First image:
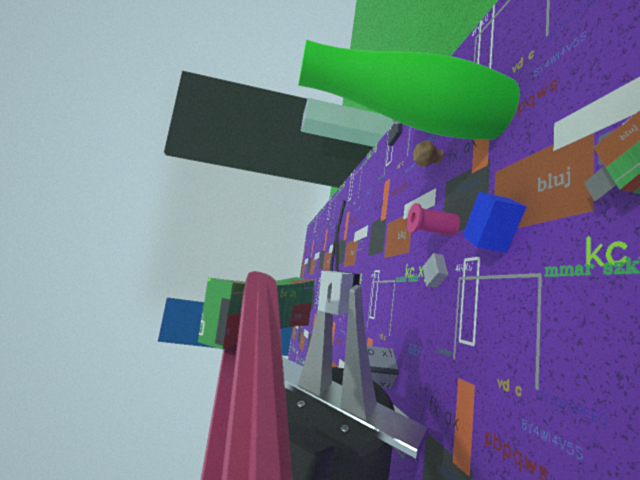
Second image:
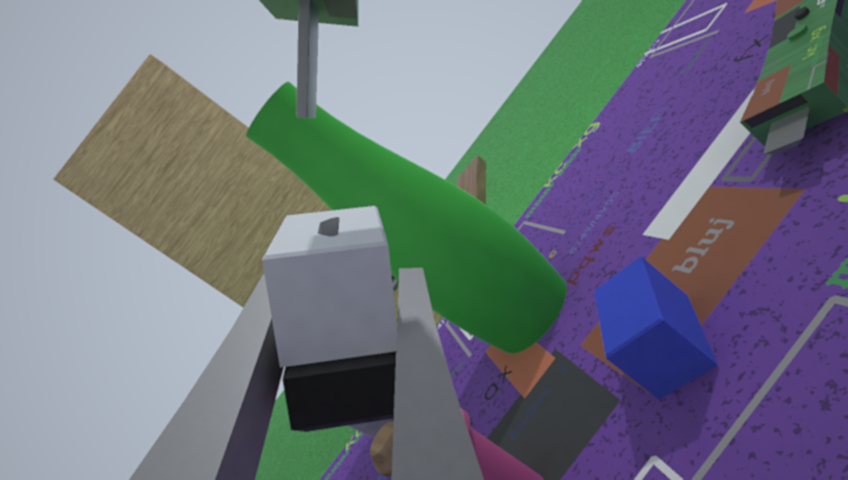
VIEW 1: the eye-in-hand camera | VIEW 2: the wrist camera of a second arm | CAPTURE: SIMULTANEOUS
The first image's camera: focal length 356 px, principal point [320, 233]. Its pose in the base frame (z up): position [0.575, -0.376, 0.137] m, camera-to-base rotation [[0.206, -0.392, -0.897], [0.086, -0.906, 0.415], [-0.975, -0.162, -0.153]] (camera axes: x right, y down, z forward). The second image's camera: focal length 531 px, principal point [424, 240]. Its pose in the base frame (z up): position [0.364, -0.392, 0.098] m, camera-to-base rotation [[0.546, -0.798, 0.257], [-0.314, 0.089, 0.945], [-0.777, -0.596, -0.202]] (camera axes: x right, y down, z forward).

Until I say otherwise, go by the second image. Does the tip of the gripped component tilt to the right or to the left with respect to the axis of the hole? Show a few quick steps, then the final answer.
Tip at [305, 117]
10 mm back along its center line: [307, 30]
If it were straight, that would be at [293, 30]
The difference has a component of 14.0 px to the right
At about 8.66 px/mm, that's 14.0 / 8.66 = 1.6 mm
Its back end leans asin(1.6 / 10) = 9° that way, so its tip points to the left
So: Left

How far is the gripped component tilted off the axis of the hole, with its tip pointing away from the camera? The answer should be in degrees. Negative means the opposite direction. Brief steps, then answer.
If it were straight, the gripped component would be seen about 89° from end-on
It's seen about 90° from end-on
Its back end leans 90 - 89 = 1° further from the camera, so its tip points nearer to the camera
So: -1

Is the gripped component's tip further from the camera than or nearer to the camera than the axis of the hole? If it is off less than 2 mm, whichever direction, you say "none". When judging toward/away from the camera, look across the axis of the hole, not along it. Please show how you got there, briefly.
The second image: tip at [305, 117], hole at [328, 226]
The first image: tip at [313, 299], hole at [329, 292]
Let g be the gap along the axis, d the offset away from the second image's camera, and s the offset to the right in the second image
s ≈ -1.0 mm
In the second image it looks 13.5 mm out along the axis: 0.98 g + 0.21 d = 13.5
In the first image it looks 3.1 mm across the axis (down is positive): -0.99 d + 0.14 s = 3.1
Solving: g = 14.5 mm, d = -3.3 mm
So: Nearer

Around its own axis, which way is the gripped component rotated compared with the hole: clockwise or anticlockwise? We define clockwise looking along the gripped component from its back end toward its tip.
Clockwise
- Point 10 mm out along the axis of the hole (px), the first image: [319, 293]
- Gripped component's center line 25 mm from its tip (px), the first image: [290, 302]
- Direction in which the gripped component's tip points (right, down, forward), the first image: [0.42, 0.11, 0.90]
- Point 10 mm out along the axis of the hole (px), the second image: [318, 152]
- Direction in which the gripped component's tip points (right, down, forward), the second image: [-0.07, 0.97, 0.21]
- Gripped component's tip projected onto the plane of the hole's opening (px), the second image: [321, 232]
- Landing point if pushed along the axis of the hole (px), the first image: [327, 298]
